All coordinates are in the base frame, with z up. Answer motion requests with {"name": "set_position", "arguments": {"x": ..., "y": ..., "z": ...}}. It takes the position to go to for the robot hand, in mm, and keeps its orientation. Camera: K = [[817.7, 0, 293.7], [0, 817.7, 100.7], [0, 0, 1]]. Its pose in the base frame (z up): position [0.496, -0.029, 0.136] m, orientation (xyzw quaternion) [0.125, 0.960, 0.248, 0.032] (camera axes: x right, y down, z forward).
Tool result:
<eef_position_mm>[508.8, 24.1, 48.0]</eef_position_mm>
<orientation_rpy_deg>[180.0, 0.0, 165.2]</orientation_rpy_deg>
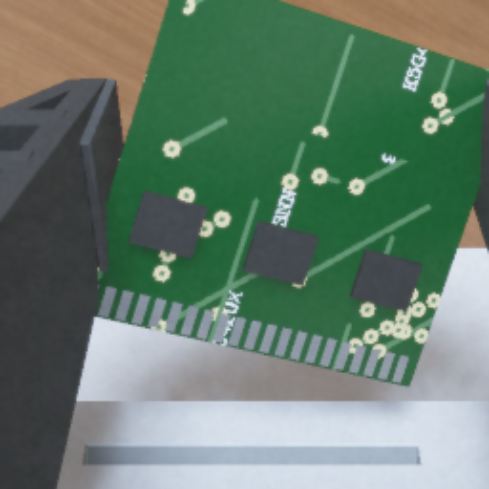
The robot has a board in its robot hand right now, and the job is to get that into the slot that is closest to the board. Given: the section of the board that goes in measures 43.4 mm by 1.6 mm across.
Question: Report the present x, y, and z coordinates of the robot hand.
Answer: [508.8, 24.1, 48.0]

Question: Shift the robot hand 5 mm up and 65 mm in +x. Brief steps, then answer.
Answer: Now at [508.8, 24.1, 48.0]
Move by [65.0, 0.0, 5.0]
x: 508.8 + 65.0 = 573.8
y: 24.1 + 0.0 = 24.1
z: 48.0 + 5.0 = 53.0
Answer: {"name": "set_position", "arguments": {"x": 573.8, "y": 24.1, "z": 53.0}}

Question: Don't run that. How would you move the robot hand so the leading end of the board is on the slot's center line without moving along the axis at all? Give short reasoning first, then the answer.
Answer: Now at [508.8, 24.1, 48.0]
Move by [0.0, 0.0, 0.6]
x: 508.8 + 0.0 = 508.8
y: 24.1 + 0.0 = 24.1
z: 48.0 + 0.6 = 48.6
Answer: {"name": "set_position", "arguments": {"x": 508.8, "y": 24.1, "z": 48.6}}
